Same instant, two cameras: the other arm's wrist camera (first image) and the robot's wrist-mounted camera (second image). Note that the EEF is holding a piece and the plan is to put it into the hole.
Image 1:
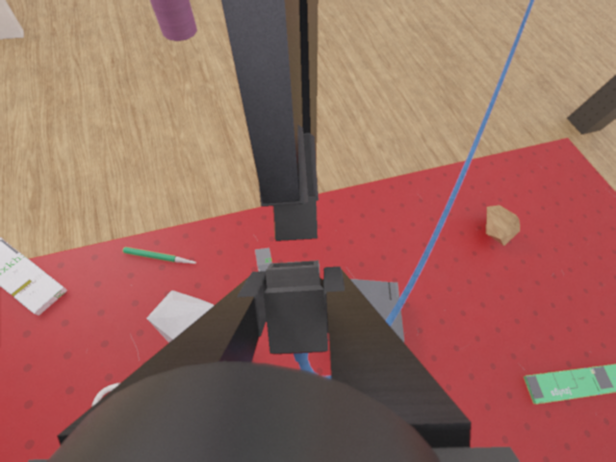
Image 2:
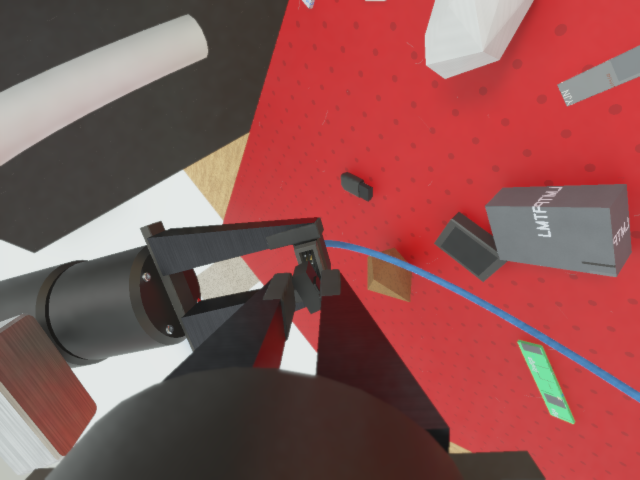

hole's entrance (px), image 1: [293, 264]
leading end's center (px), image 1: [295, 239]
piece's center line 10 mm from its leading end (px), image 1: [294, 216]
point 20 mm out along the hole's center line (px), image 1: [289, 218]
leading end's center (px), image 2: [310, 277]
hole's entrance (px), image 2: [310, 266]
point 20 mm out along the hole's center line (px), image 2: [307, 280]
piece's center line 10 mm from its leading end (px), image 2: [309, 286]
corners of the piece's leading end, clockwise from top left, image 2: [295, 266], [308, 259], [325, 289], [312, 295]
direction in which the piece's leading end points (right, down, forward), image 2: [0.04, -0.30, 0.95]
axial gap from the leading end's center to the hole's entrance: 11.0 mm
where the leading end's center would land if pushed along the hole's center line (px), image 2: [311, 270]
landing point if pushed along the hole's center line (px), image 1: [297, 264]

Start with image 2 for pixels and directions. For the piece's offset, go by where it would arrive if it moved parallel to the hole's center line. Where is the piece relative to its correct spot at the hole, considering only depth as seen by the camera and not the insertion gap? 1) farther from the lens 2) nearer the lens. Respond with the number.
1

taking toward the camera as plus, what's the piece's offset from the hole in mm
-1.9 mm

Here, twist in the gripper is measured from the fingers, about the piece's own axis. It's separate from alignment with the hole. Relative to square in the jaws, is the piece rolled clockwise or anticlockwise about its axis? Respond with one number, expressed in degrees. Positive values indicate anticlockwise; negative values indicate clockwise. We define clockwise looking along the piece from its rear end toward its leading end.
22.8

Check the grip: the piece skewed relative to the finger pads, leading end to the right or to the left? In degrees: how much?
0.1 degrees left

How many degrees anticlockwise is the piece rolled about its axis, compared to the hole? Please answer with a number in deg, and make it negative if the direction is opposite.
11.9

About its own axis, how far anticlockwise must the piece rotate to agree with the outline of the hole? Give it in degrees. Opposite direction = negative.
-11.9

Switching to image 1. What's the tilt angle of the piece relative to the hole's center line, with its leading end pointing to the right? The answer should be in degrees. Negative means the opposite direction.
-2.3

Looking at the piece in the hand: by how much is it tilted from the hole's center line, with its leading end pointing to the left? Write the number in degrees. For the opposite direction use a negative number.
2.3
